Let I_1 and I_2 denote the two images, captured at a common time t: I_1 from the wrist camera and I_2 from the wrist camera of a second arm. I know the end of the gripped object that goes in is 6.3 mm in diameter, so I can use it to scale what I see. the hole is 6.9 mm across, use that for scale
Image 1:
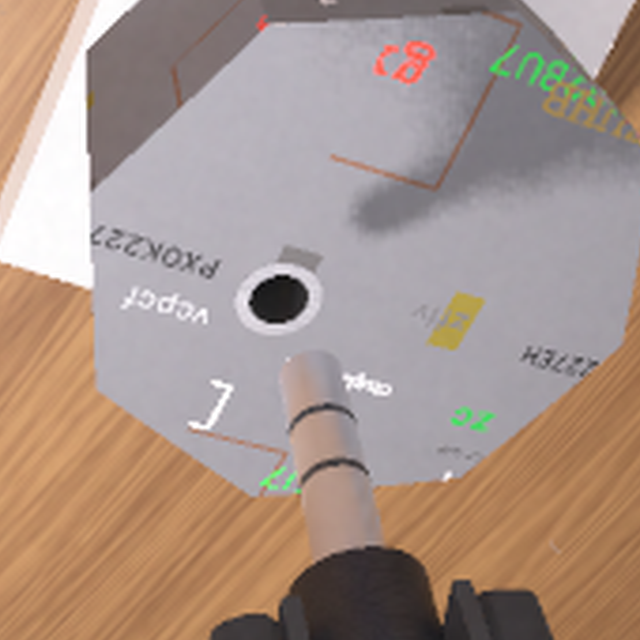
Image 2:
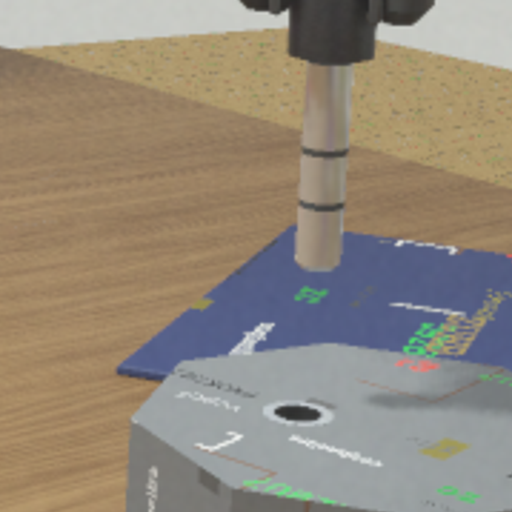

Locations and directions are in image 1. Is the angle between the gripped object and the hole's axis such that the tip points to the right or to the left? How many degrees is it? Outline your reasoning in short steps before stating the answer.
Tip at [309, 369]
30 mm back along its center line: [357, 594]
If it were straight, that would be at [365, 584]
The difference has a component of 9.3 px to the left
At about 12.37 px/mm, that's 9.3 / 12.37 = 0.8 mm
Its rear end leans asin(0.8 / 30) = 2° that way, so its tip points to the right
Answer: right, 2 degrees
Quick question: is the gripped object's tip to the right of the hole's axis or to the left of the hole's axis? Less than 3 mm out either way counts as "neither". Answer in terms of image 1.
neither
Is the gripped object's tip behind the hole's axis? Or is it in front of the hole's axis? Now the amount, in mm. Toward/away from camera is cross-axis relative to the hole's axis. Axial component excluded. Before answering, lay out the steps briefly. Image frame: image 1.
Image 1: tip at [309, 369], hole at [278, 299]
Image 2: tip at [317, 267], hole at [297, 413]
Let g be the gap along the axis, d the offset away from image 1's camera, and s the offset to the right in image 1
s ≈ 1.3 mm
In image 1 it looks 7.6 mm out along the axis: 0.58 g + 0.81 d - 0.01 s = 7.6
In image 2 it looks 20.6 mm out along the axis: 0.94 g - 0.34 d + 0.02 s = 20.6
Solving: g = 20.1 mm, d = -5.0 mm
Answer: in front, 5.0 mm
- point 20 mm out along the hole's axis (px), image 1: [306, 409]
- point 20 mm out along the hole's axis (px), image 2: [309, 277]
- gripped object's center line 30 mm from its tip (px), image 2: [330, 54]
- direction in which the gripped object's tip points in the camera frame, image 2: [-0.03, 0.94, 0.35]
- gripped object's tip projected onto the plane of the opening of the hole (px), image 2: [305, 402]
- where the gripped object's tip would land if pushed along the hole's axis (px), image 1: [280, 261]
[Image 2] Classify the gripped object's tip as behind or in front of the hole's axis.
behind
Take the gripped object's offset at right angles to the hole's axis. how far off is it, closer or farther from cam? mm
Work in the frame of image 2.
farther, 5.2 mm
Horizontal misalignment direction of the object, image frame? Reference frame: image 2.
right
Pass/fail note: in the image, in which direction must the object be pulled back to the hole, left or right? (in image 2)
Left
